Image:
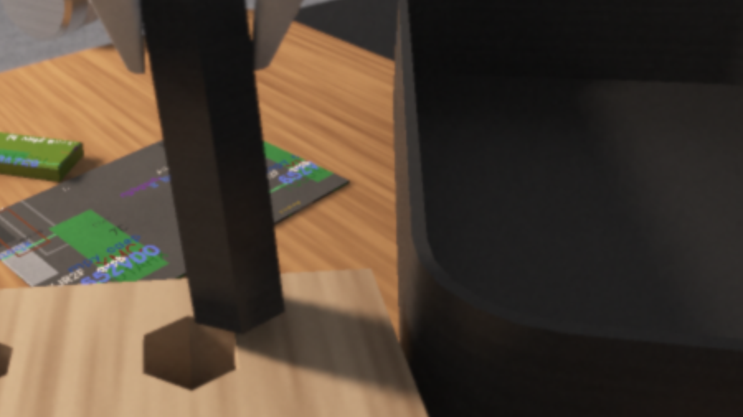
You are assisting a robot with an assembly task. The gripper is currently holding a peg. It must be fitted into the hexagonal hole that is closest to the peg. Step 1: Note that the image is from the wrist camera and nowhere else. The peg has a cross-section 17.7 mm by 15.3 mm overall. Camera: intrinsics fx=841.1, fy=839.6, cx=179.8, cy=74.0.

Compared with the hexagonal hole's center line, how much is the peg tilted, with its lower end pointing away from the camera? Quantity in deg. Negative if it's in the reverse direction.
-1.7
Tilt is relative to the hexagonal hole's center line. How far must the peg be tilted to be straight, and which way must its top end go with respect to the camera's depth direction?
1.7 degrees, top end toward the camera
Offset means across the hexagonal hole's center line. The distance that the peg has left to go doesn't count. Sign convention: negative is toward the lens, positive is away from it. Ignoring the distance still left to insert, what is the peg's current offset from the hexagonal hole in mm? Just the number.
8
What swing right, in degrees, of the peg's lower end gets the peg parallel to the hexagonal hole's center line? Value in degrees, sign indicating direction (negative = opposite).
-5.7
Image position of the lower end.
(238, 303)
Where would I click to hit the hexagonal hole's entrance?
(189, 351)
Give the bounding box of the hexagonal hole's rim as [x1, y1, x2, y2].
[142, 317, 238, 389]
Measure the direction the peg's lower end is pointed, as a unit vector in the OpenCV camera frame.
[0.15, 0.92, 0.37]
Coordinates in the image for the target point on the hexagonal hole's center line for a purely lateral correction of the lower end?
(189, 336)
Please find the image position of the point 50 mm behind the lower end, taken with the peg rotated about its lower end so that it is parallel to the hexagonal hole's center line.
(231, 33)
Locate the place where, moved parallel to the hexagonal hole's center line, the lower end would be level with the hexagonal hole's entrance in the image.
(238, 317)
